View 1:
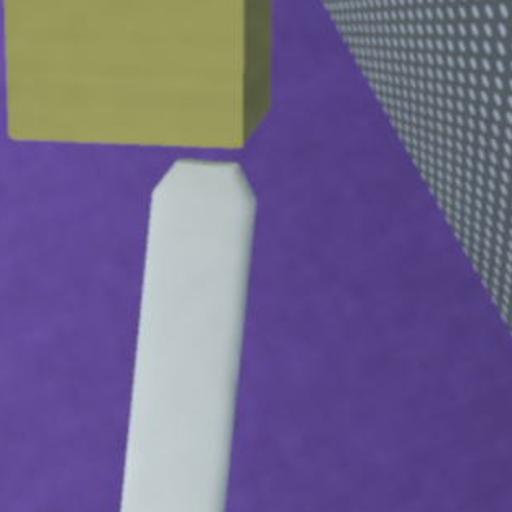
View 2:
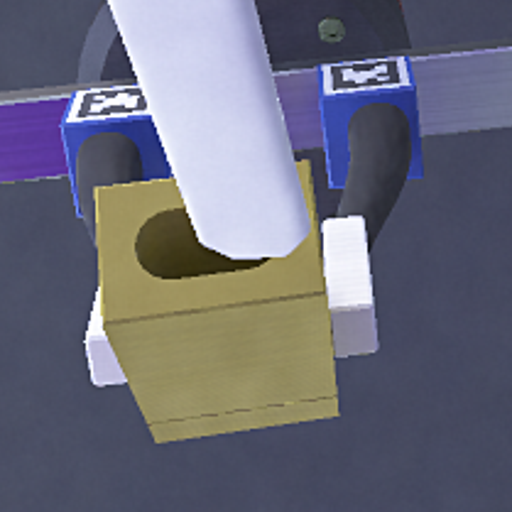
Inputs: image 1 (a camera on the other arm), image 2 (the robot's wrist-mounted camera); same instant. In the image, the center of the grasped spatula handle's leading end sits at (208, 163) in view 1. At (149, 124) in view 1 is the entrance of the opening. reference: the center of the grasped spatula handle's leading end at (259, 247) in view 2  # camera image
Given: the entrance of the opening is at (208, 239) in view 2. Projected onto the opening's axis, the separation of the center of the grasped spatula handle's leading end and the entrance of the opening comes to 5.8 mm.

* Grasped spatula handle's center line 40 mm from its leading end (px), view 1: (175, 485)
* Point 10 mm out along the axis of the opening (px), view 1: (149, 207)
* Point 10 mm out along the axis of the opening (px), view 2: (198, 201)
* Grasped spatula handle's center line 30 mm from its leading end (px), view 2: (208, 86)
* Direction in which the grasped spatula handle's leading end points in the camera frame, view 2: [0.06, 0.59, 0.81]
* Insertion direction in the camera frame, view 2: [-0.03, 0.50, 0.87]
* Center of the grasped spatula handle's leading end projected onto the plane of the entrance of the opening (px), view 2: (263, 268)
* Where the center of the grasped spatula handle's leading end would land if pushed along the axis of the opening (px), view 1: (208, 116)
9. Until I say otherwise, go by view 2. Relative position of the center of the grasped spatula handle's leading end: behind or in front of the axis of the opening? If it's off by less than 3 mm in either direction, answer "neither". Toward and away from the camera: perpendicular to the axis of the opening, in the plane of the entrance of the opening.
In front
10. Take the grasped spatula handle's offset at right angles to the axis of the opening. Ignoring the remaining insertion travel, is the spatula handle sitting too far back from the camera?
No.
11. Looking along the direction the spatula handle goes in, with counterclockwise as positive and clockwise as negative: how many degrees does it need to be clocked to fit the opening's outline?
8°
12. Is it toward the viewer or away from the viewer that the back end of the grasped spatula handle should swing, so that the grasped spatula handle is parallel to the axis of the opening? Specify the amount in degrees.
Toward, 7°
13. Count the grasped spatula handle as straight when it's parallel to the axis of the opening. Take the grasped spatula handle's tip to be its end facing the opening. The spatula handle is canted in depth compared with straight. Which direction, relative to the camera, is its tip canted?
Toward the camera
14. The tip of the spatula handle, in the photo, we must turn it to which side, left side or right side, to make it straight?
left
